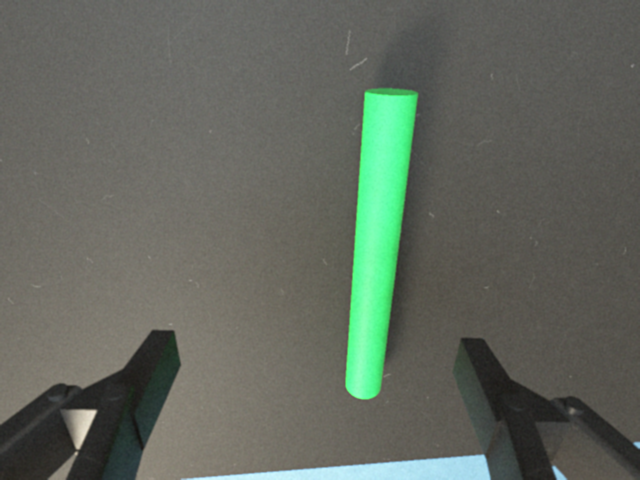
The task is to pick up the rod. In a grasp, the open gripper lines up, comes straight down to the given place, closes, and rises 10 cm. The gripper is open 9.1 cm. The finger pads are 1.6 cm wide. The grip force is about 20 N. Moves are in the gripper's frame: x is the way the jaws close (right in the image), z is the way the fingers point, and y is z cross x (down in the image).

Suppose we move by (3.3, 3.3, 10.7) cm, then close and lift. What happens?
It's held firmly, and lifts cleanly.

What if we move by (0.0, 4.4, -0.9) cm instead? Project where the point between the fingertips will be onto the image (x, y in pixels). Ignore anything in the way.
(314, 461)

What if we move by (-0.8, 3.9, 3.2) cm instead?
(298, 365)

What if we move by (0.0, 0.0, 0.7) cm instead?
(317, 338)

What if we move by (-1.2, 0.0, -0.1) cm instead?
(279, 354)

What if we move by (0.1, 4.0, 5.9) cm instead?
(320, 326)

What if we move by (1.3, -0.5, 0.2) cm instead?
(359, 338)

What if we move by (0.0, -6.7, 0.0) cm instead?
(322, 150)

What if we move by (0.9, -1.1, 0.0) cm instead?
(346, 327)
